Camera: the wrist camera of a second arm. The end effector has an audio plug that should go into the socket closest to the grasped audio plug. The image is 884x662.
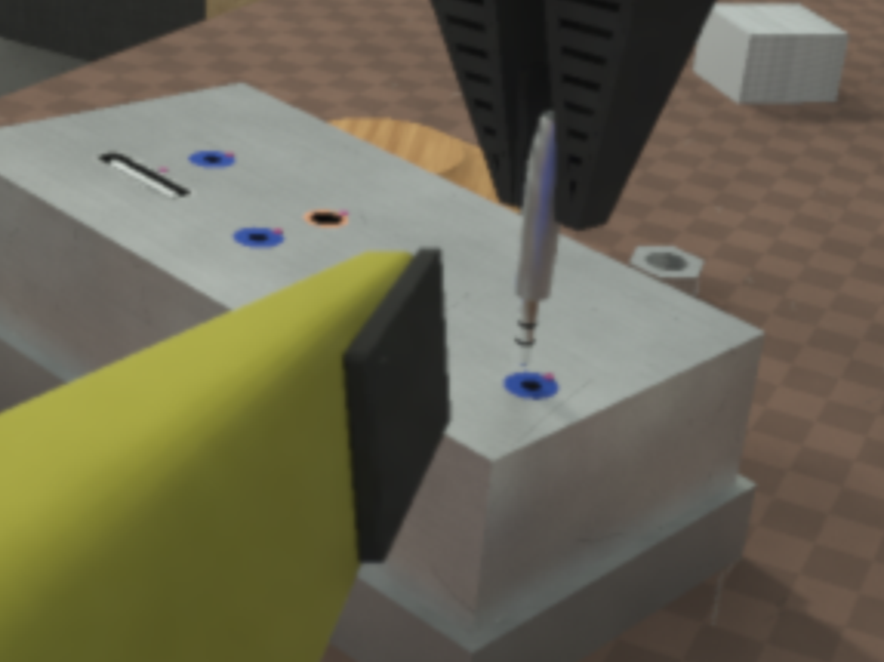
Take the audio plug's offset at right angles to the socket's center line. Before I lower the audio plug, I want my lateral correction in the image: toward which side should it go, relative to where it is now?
The right.
